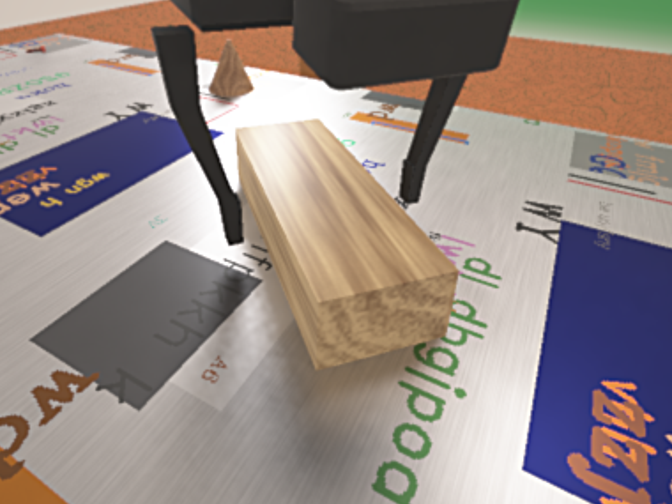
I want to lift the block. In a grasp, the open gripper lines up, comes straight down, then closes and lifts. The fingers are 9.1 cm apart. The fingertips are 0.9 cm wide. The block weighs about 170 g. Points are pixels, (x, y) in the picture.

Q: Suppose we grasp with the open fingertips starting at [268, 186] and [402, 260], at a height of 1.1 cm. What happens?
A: A finger hits the block on the way in.
